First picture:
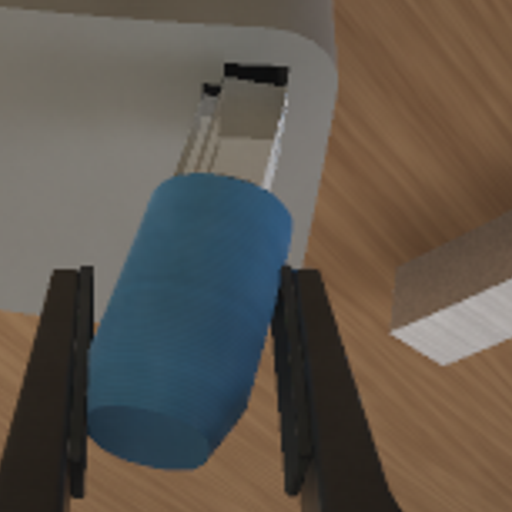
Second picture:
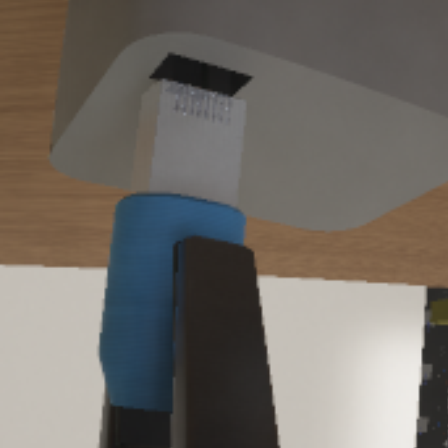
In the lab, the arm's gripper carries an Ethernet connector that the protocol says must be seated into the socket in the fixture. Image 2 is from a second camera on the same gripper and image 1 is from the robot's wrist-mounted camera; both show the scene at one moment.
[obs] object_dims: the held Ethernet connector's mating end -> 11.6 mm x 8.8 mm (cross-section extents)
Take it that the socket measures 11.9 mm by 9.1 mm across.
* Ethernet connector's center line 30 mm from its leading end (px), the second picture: [168, 328]
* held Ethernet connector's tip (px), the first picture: [252, 118]
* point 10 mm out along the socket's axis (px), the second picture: [198, 144]
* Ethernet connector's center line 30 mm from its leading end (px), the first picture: [180, 346]
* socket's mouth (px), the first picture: [252, 103]
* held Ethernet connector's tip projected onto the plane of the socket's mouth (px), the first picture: [253, 98]
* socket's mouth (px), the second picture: [200, 77]
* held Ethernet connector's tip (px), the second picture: [194, 95]
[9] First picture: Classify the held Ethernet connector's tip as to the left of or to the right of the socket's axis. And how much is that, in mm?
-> right, 0.1 mm
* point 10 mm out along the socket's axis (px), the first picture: [250, 170]
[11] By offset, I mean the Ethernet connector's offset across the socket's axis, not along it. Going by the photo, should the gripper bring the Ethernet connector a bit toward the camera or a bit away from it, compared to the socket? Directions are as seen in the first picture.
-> A bit away from the camera, 0.8 mm.
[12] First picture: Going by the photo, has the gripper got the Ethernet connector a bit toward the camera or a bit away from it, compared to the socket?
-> A bit toward the camera, 0.8 mm.
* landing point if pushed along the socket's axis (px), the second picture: [195, 75]
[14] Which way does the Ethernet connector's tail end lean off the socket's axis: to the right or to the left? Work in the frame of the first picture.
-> left
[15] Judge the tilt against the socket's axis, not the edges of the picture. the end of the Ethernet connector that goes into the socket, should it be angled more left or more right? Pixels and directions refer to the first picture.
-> left
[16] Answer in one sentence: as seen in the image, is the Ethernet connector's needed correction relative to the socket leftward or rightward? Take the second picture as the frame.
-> Its needed correction is rightward.
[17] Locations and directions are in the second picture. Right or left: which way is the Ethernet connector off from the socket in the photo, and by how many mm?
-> Left, 0.7 mm
